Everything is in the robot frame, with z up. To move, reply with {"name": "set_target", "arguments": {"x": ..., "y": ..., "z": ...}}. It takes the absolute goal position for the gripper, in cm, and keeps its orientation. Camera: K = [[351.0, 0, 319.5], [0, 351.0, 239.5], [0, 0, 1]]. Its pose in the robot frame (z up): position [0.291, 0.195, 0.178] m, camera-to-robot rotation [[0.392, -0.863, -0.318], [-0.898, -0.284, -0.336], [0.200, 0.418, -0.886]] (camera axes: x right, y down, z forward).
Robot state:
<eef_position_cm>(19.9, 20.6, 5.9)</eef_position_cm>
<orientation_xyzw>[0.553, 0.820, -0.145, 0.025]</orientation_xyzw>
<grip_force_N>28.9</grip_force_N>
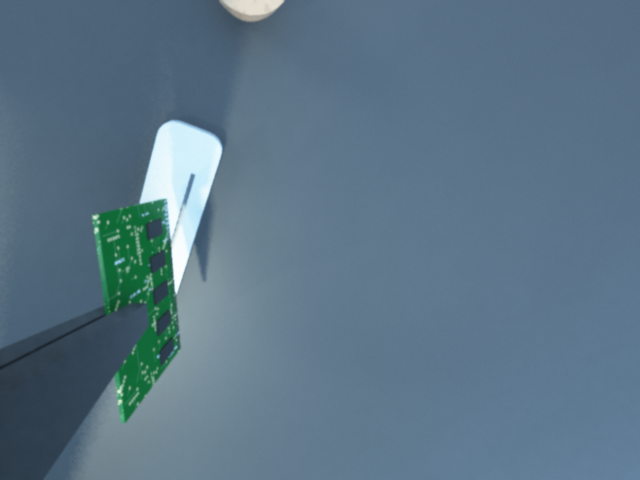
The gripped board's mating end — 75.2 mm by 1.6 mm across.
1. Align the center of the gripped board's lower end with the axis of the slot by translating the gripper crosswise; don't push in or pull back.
{"name": "set_target", "arguments": {"x": 20.8, "y": 21.1, "z": 5.9}}
